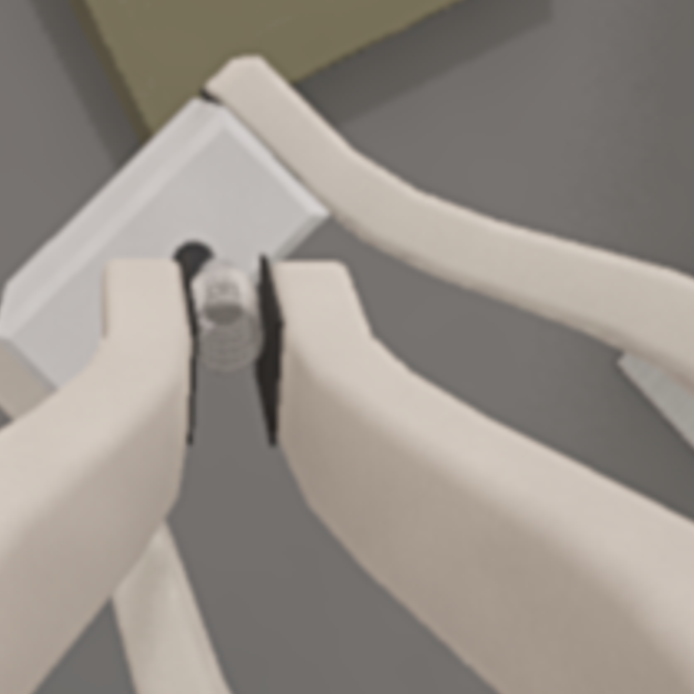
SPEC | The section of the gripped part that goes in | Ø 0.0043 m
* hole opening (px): (193, 262)
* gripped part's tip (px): (219, 277)
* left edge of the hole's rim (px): (171, 262)
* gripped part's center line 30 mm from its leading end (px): (225, 330)

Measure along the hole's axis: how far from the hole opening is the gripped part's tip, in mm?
Can't tell exactly when looking along the axis: about 0 to 17 mm. A side view would help.
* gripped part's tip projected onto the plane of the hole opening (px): (214, 269)

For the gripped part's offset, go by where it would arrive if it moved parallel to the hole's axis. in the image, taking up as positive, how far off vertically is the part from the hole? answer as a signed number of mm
-0.8 mm

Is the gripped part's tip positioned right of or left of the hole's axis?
right

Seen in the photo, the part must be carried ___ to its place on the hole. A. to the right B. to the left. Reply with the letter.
B

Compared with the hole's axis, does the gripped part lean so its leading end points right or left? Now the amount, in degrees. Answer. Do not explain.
right, 3°

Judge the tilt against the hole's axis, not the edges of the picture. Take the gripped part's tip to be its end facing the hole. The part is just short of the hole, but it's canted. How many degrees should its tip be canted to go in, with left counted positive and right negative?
+3°

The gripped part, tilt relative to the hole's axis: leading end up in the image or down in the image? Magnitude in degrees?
up, 3°

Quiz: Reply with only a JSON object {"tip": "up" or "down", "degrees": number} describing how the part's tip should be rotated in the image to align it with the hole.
{"tip": "down", "degrees": 3}
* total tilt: 4°
